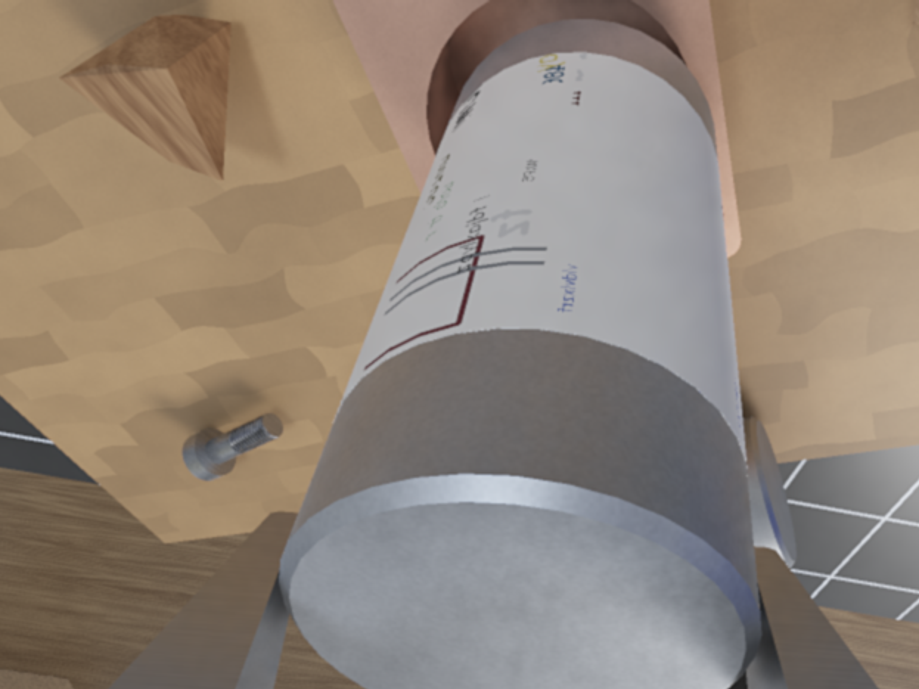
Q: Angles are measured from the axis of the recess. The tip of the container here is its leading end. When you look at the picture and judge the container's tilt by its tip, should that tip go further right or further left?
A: The tip should go further left.

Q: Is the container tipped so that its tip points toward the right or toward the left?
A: Its tip points toward the right.

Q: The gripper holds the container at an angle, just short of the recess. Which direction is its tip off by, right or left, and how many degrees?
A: Right, 2 degrees

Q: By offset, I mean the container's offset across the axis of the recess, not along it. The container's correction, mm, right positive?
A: -5.7 mm

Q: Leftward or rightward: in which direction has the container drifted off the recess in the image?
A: Rightward

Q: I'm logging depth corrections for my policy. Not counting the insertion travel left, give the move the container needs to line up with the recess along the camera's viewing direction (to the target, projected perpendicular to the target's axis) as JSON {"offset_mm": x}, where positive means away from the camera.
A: {"offset_mm": -2.1}

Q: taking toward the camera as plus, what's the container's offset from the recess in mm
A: -2.1 mm
